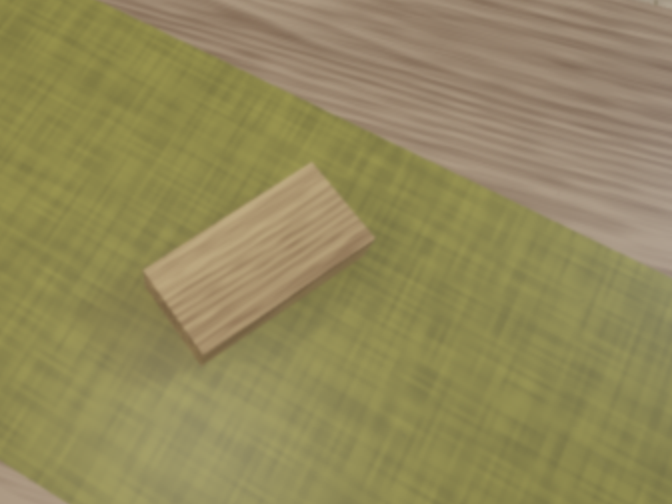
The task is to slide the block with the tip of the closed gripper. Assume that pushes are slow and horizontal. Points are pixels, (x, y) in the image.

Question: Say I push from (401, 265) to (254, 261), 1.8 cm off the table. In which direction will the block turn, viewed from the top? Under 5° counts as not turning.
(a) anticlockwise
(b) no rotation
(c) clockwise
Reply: a
